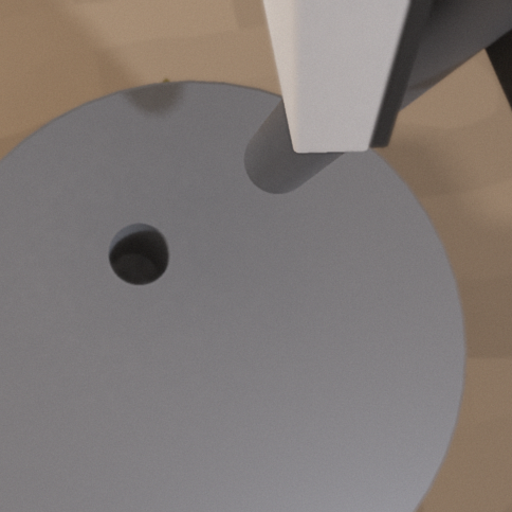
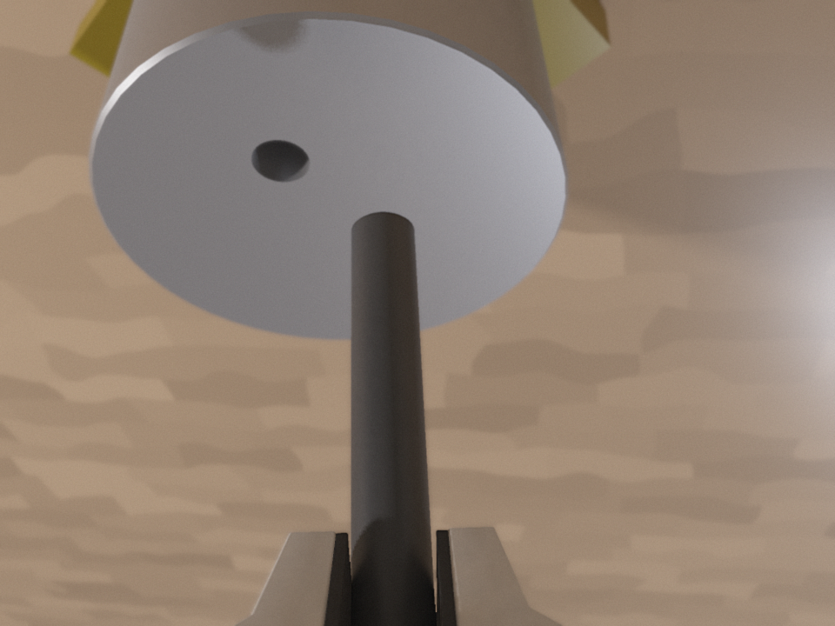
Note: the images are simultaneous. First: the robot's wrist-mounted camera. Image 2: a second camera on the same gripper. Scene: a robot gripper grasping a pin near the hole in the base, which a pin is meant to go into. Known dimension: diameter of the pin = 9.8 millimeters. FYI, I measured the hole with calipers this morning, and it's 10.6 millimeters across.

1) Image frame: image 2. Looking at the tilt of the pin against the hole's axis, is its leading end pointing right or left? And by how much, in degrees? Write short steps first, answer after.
Leading end at (382, 229)
50 mm back along its center line: (392, 568)
If it were straight, that would be at (386, 563)
The difference has a component of 8.0 px right
At about 8.57 px/mm, that's 8.0 / 8.57 = 0.9 mm
Its tail end leans asin(0.9 / 50) = 1° that way, so its leading end points left
Final answer: 1° left
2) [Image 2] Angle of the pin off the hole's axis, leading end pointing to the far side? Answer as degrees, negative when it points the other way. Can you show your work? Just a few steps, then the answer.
If it were straight, the pin would be seen about 50° from end-on
It's seen about 53° from end-on
Its tail end leans 53 - 50 = 3° to the far side, so its leading end points to the near side
Final answer: -3
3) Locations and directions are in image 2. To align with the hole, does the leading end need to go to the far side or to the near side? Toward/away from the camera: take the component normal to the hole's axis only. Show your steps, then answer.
Leading end at (382, 229), hole at (280, 161)
Gap along the axis ≈ 24.5 mm
Pushed straight in, it lands at (381, 119)
Its miss has a component of 49.8 px to the near side
Scale that way ≈ 4.23 px/mm
Offset = 49.8 / 4.23 = 11.8 mm
Final answer: Far side
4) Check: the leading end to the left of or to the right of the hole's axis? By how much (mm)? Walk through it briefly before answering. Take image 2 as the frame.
Leading end at (382, 229), hole at (280, 161)
Gap along the axis ≈ 24.5 mm
Pushed straight in, it lands at (381, 119)
Its miss has a component of 98.8 px right
Scale that way ≈ 5.7 px/mm
Offset = 98.8 / 5.7 = 17.3 mm
Final answer: 17.3 mm right
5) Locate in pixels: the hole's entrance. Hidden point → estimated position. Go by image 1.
(139, 254)
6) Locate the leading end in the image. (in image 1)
(277, 160)
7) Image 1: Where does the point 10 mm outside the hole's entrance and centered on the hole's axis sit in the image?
(141, 244)
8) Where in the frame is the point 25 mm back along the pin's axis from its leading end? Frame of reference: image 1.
(323, 114)
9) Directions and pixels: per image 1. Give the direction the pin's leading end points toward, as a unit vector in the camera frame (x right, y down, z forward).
[0.02, -0.05, 1.00]
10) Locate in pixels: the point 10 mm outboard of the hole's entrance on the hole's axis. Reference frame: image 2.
(276, 202)
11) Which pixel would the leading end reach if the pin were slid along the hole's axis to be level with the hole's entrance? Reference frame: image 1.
(249, 197)
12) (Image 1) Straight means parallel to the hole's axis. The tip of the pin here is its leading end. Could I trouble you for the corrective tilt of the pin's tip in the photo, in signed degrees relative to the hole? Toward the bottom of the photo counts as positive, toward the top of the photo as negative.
+3°
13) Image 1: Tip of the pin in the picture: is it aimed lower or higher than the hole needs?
higher
